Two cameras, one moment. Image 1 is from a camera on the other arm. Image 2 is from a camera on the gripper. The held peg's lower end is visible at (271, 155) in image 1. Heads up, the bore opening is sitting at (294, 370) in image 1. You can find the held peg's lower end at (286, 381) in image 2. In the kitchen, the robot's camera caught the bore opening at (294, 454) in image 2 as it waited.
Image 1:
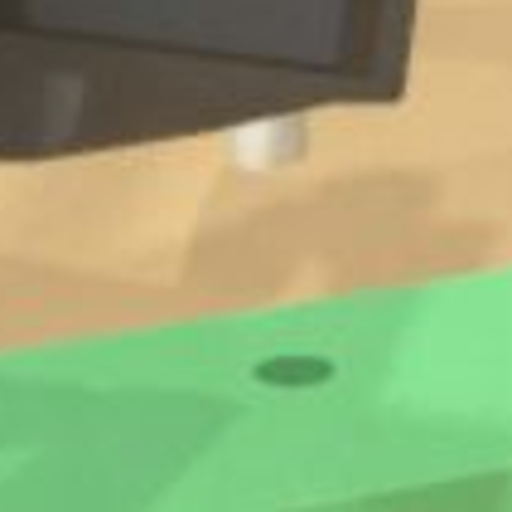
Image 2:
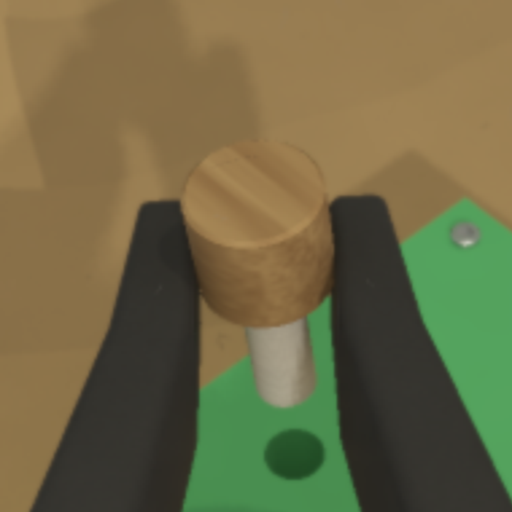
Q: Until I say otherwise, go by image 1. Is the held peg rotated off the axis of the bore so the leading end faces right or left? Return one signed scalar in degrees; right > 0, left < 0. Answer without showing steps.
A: 3

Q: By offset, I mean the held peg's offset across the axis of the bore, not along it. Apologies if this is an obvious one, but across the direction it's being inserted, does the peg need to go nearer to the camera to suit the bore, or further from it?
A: further

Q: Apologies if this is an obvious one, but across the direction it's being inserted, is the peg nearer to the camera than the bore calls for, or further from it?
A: nearer
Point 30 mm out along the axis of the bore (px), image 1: (292, 74)
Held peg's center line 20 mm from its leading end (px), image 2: (267, 273)
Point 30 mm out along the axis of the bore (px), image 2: (282, 309)
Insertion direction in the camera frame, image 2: [0.06, 0.69, 0.72]
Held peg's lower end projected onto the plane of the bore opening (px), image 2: (295, 493)
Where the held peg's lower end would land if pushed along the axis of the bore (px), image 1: (273, 394)

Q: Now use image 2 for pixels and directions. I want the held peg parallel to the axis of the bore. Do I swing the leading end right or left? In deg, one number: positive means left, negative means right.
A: 3

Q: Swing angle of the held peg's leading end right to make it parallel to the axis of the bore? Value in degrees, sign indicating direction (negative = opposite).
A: -3
